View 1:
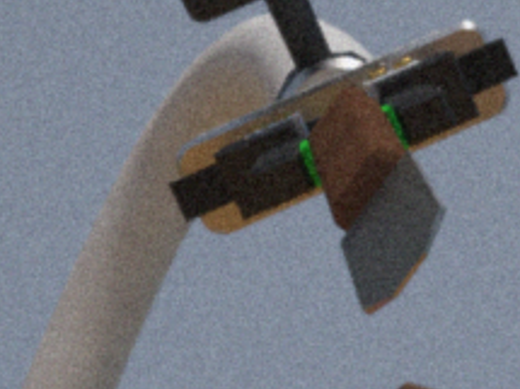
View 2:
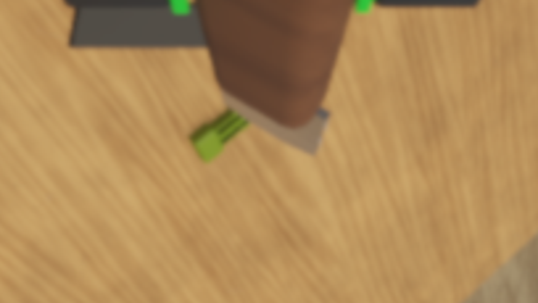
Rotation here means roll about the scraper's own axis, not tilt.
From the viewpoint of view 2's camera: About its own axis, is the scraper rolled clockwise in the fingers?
Yes
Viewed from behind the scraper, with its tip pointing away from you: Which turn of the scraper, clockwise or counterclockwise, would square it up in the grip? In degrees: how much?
Counterclockwise, 31.1°
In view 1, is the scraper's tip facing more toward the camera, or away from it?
Toward
